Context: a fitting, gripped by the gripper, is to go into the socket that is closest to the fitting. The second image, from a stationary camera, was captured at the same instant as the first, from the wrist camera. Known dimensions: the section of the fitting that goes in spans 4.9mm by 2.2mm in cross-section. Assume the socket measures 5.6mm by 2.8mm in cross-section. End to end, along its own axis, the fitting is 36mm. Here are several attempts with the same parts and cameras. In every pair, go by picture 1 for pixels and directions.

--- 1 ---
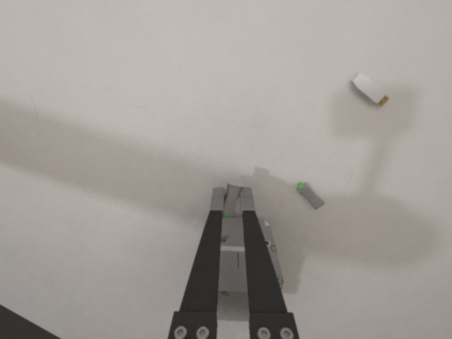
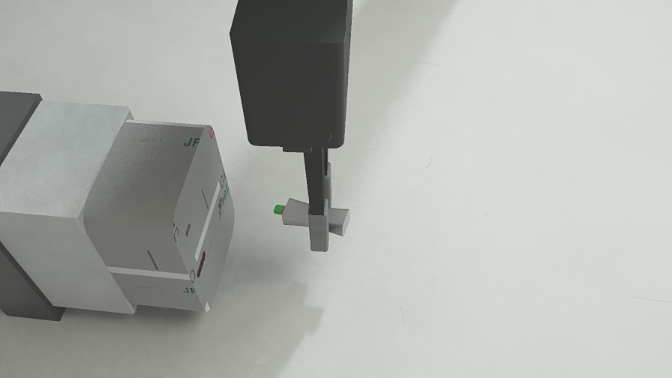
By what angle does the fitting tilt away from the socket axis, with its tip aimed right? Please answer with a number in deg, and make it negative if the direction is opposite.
-9

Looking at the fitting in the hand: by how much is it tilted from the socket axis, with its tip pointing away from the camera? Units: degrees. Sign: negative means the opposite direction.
3

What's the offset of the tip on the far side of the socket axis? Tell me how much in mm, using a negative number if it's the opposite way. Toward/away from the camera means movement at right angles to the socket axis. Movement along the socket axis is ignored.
-1

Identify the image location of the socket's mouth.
(222, 240)

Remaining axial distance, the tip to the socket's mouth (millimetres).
28 mm

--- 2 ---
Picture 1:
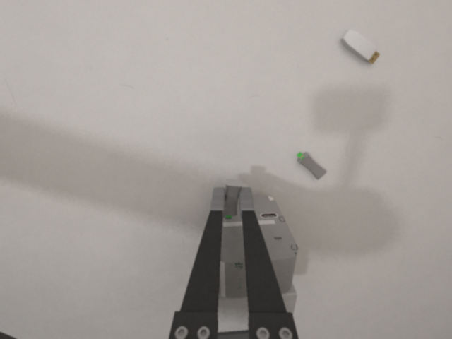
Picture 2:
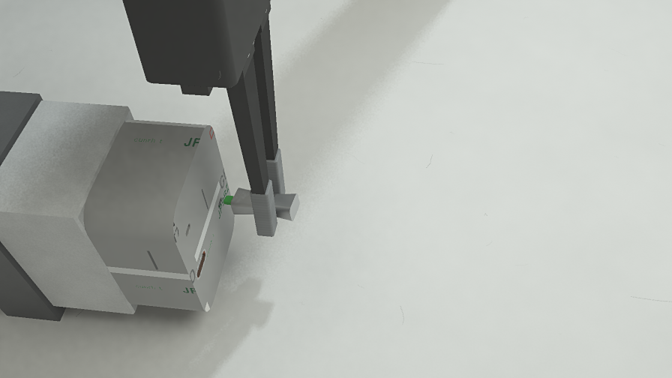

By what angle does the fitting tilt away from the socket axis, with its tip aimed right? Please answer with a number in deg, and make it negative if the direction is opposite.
-7

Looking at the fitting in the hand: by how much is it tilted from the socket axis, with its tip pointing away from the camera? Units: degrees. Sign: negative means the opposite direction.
6

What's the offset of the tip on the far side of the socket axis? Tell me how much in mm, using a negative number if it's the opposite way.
-3

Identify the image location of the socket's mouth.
(228, 217)

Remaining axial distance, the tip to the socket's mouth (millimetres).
3 mm

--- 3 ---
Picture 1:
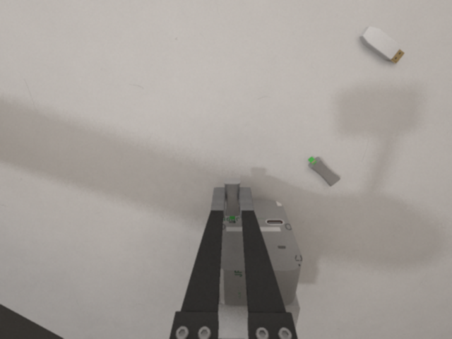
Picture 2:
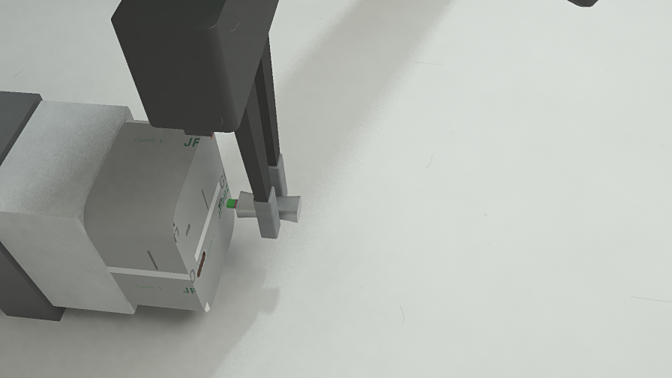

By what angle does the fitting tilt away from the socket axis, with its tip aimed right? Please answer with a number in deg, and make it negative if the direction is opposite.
0

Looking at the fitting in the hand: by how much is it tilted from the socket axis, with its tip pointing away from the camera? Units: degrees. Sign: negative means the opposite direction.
0

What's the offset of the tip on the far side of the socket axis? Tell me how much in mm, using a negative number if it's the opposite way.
0

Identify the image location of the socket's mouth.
(232, 222)

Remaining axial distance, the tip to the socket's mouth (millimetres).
4 mm

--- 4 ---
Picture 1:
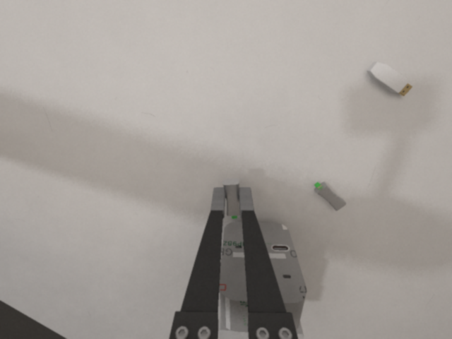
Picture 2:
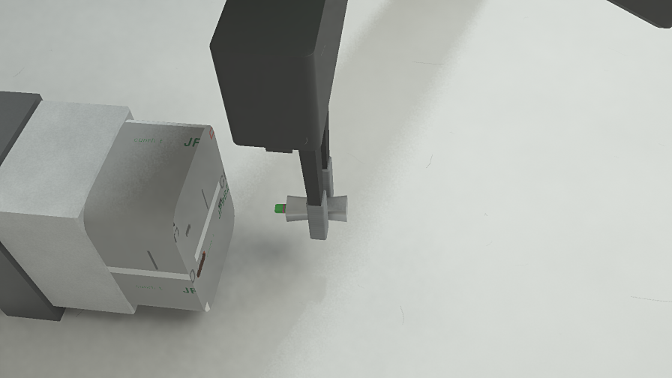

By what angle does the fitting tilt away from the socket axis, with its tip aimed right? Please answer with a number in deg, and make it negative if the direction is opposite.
4

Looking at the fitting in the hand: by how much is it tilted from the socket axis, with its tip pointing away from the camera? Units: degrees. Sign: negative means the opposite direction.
2

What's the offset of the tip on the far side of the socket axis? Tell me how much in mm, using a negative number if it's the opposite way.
6

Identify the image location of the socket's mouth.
(238, 246)

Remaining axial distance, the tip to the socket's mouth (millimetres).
26 mm
